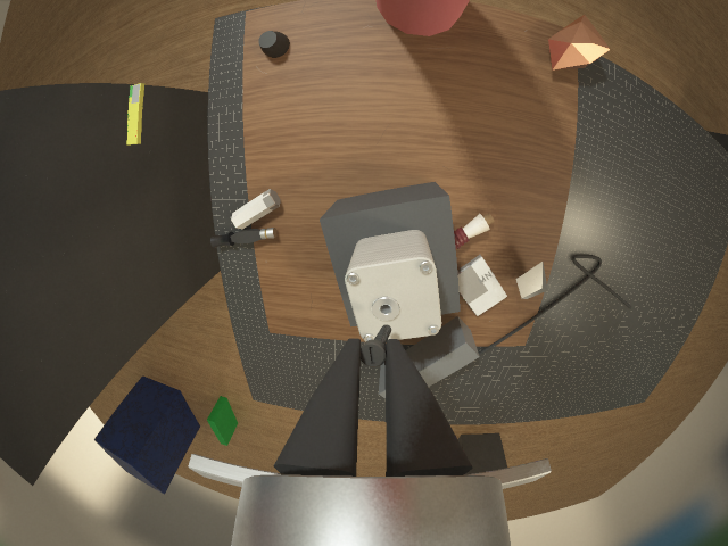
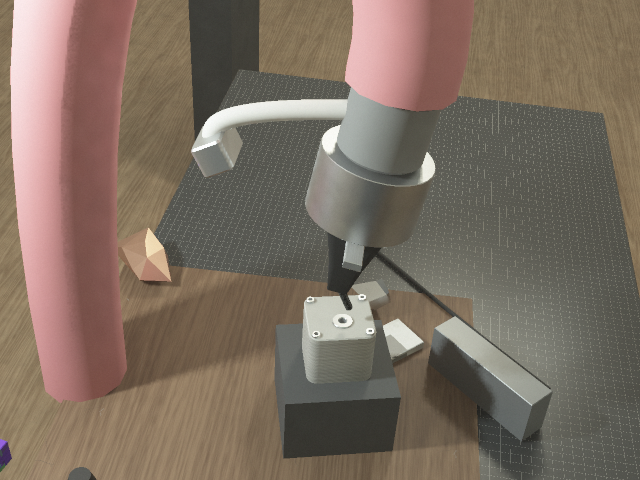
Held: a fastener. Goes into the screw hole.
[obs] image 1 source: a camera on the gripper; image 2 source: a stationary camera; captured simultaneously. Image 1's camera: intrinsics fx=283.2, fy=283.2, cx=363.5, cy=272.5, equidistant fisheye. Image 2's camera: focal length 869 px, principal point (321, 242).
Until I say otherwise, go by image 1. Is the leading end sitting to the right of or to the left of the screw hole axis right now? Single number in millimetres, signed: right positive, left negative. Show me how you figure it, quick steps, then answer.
Leading end at (386, 329), screw hole at (385, 309)
Gap along the axis ≈ 12.9 mm
Pushed straight in, it lands at (387, 315)
Its miss has a component of 1.9 px right
Scale that way ≈ 1.73 px/mm
Offset = 1.9 / 1.73 = 1.1 mm
Answer: 1.1

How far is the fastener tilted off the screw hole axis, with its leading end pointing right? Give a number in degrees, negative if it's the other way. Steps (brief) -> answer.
Leading end at (386, 329)
30 mm back along its center line: (375, 348)
If it were straight, that would be at (384, 368)
The difference has a component of 9.6 px left
At about 2.22 px/mm, that's 9.6 / 2.22 = 4.3 mm
Its tail end leans asin(4.3 / 30) = 8° that way, so its leading end points right
Answer: 8

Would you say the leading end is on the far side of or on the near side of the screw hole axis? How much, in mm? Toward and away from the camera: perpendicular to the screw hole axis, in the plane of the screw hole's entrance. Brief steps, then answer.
Image 1: leading end at (386, 329), screw hole at (385, 309)
Image 2: leading end at (349, 307), screw hole at (342, 320)
Let g be the gap along the axis, d the offset away from image 1's camera, and s the offset to the right in image 1
s ≈ 1.1 mm
In image 1 it looks 10.7 mm out along the axis: 0.56 g + 0.83 d - 0.01 s = 10.7
In image 2 it looks 10.2 mm out along the axis: 0.73 g - 0.01 d + 0.68 s = 10.2
Solving: g = 13.0 mm, d = 4.1 mm
Answer: Far side, 4.1 mm

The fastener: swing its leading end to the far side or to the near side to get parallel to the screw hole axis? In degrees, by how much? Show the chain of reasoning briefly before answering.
Leading end at (386, 329)
30 mm back along its center line: (375, 348)
If it were straight, that would be at (384, 368)
The difference has a component of 16.2 px to the near side
At about 1.58 px/mm, that's 16.2 / 1.58 = 10.3 mm
Its tail end leans asin(10.3 / 30) = 20° that way, so its leading end points to the far side
Answer: Near side, 20°
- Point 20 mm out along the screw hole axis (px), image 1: (384, 331)
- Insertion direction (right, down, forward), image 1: [0.10, -0.44, 0.89]
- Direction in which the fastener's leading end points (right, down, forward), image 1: [0.23, -0.10, 0.97]
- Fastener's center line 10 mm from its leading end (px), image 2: (345, 299)
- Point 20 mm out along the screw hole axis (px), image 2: (344, 301)
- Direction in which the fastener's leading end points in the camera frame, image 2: [0.31, 0.68, 0.67]
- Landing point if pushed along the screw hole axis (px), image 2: (348, 320)

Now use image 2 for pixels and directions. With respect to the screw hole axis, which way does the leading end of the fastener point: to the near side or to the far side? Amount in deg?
Far side, 9°

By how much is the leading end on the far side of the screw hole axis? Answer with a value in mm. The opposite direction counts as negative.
1.0
